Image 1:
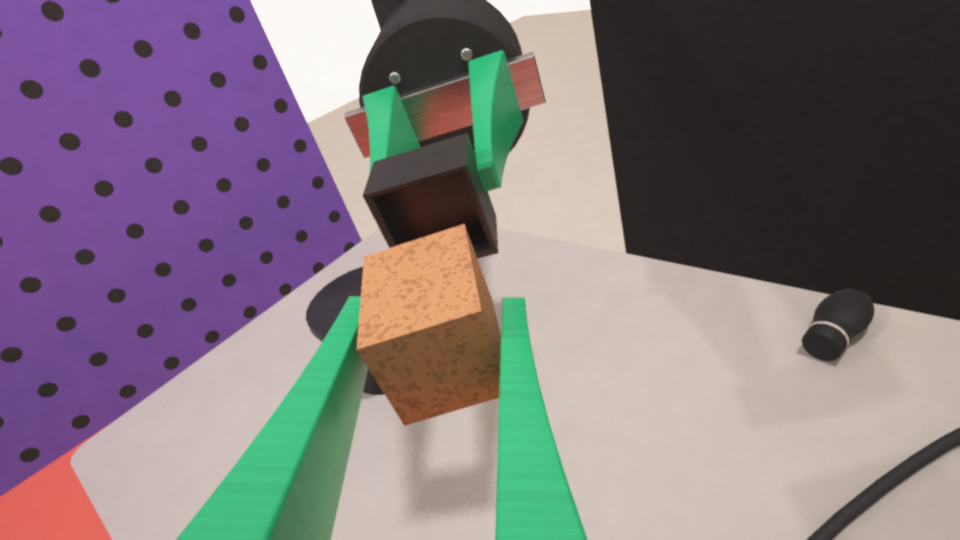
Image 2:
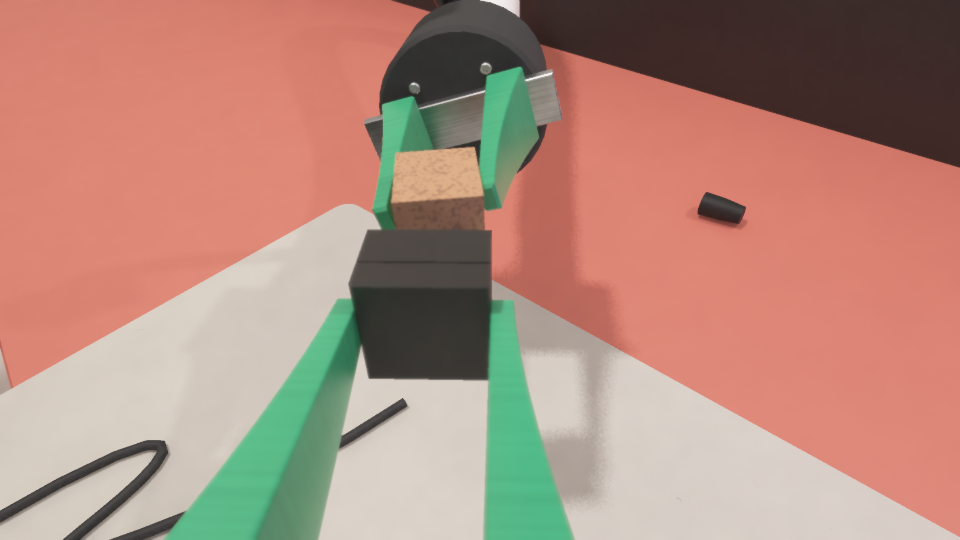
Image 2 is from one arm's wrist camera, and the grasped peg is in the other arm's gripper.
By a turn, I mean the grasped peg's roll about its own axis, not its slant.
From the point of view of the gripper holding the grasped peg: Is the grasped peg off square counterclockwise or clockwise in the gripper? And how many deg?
14.7° counterclockwise

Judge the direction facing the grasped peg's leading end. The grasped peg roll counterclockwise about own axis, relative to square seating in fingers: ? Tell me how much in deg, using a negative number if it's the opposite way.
-14.7

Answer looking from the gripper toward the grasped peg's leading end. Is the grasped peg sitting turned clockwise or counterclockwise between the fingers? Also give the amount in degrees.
14.7° counterclockwise

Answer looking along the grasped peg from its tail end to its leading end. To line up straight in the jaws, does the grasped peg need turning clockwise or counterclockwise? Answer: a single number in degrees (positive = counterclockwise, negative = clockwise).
-14.7
